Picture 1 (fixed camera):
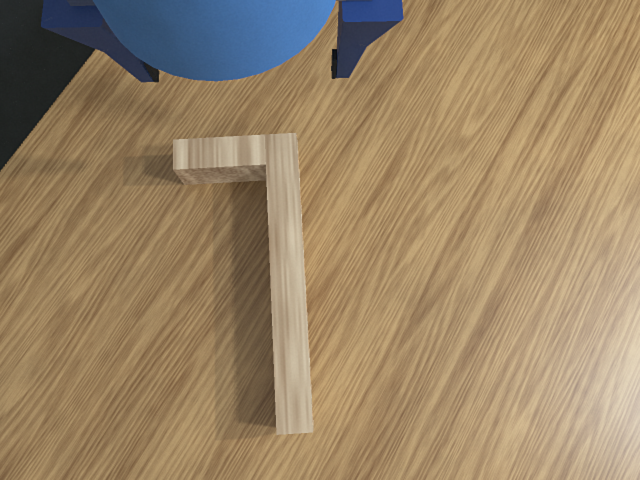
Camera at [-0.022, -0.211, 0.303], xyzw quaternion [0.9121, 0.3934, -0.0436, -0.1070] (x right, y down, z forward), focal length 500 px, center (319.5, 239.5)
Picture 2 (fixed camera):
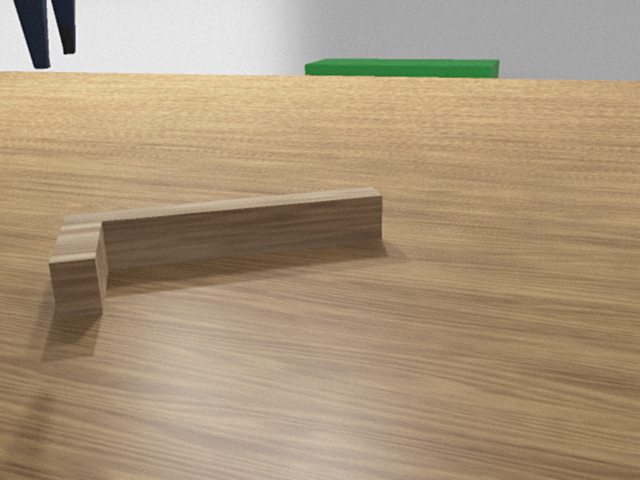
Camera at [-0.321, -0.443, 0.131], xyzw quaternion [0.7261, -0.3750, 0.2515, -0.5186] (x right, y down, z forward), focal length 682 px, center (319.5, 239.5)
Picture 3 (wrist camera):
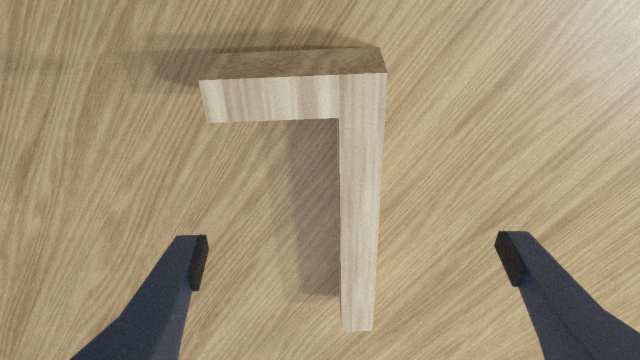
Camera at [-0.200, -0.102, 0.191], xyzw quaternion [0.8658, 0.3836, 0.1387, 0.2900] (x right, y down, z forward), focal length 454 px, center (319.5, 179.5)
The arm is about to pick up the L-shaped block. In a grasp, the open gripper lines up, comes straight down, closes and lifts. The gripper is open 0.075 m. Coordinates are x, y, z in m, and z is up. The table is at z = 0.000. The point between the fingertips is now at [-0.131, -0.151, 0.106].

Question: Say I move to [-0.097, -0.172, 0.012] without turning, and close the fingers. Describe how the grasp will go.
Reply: It's held firmly, and lifts cleanly.
